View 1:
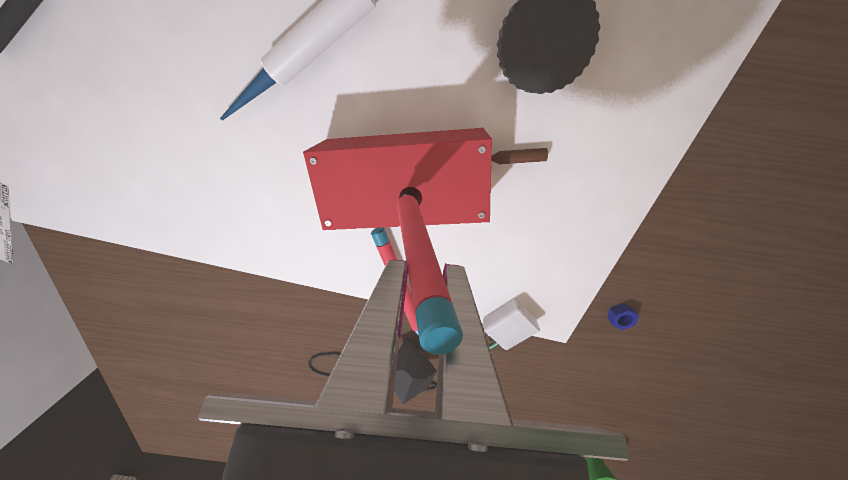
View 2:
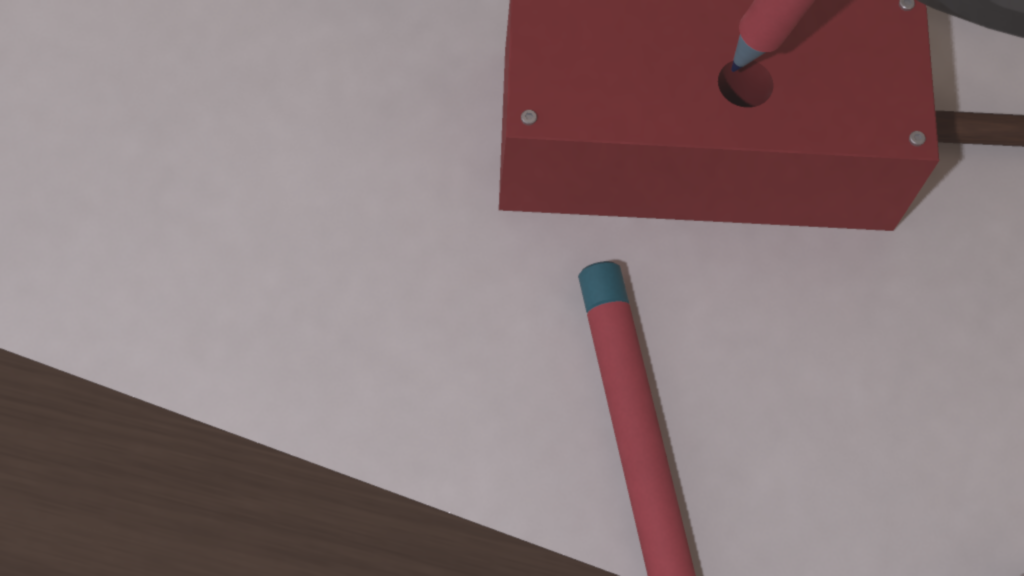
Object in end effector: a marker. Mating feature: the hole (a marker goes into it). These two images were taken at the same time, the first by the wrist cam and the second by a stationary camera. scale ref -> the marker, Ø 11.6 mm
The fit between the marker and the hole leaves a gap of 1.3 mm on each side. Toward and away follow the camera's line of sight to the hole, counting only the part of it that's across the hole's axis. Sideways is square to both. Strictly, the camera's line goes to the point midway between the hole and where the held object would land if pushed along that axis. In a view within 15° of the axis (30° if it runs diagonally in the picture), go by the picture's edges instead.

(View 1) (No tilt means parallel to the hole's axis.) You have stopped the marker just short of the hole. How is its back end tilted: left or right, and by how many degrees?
Right, 10.0°

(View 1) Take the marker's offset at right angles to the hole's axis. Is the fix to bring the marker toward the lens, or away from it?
Away from the lens, 1.5 mm.

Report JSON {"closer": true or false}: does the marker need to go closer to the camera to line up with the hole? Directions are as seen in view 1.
{"closer": false}

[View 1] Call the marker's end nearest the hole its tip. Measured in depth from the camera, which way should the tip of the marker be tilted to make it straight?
Toward the camera

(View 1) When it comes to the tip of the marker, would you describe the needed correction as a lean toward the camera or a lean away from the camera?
Toward

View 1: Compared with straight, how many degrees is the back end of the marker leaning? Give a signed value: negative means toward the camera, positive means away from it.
-4.1°

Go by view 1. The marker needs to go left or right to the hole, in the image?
Right

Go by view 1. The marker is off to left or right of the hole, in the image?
Left

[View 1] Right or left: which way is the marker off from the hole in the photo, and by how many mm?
Left, 4.1 mm
